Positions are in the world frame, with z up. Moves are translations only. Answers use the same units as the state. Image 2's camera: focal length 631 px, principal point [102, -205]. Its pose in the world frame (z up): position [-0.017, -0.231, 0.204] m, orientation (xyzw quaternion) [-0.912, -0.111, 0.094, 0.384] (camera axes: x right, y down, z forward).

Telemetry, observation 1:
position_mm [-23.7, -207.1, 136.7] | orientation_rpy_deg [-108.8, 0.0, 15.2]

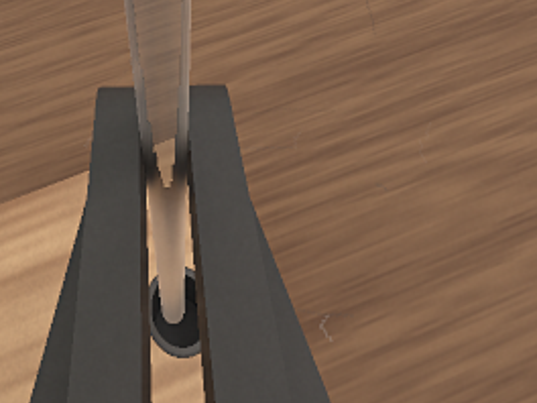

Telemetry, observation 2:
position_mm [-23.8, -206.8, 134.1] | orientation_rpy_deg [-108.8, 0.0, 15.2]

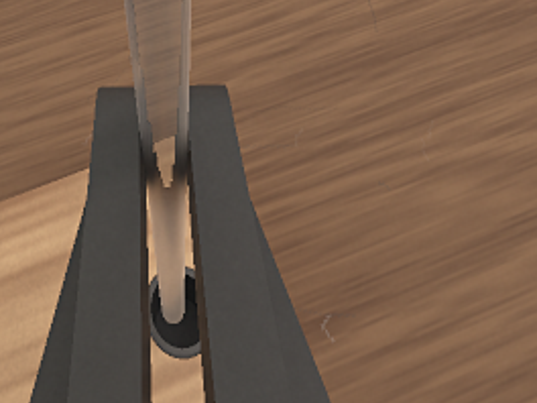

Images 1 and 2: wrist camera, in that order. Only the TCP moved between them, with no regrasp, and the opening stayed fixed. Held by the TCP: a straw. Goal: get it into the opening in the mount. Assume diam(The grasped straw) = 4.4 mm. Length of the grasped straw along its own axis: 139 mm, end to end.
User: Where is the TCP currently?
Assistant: [-23.8, -206.8, 134.1]
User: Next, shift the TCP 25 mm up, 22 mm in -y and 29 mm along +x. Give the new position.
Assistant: [5.2, -228.8, 159.1]
